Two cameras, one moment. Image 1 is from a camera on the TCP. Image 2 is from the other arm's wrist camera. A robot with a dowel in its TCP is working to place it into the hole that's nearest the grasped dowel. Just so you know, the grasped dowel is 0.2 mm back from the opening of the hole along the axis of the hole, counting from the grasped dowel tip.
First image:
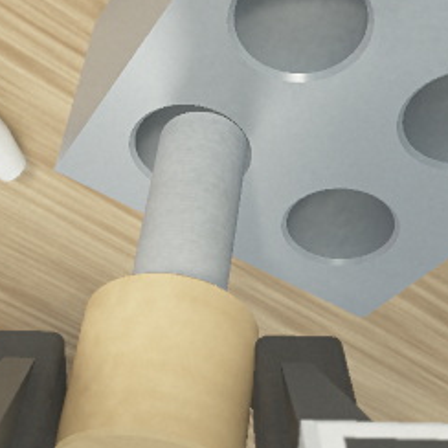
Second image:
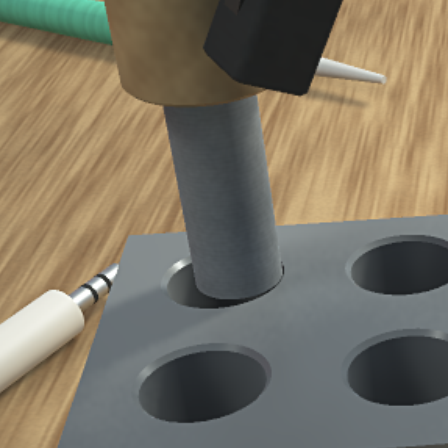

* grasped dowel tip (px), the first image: (203,145)
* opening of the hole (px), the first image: (189,151)
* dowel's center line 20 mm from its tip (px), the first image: (181,271)
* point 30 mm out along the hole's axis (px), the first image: (153,349)
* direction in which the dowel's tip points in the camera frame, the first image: [0.15, -0.85, 0.51]
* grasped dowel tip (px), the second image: (239,276)
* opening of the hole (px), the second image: (223,276)
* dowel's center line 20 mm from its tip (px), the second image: (215,133)
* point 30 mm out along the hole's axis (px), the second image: (184,54)
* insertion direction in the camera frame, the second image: [0.02, 0.85, 0.53]
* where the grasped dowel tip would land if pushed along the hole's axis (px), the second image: (239,277)
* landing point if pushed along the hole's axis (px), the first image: (203,144)
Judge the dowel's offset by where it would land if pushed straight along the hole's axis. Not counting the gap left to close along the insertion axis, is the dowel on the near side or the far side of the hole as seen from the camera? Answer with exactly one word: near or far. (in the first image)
near
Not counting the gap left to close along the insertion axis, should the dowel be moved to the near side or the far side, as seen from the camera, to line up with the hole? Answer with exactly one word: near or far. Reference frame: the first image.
far
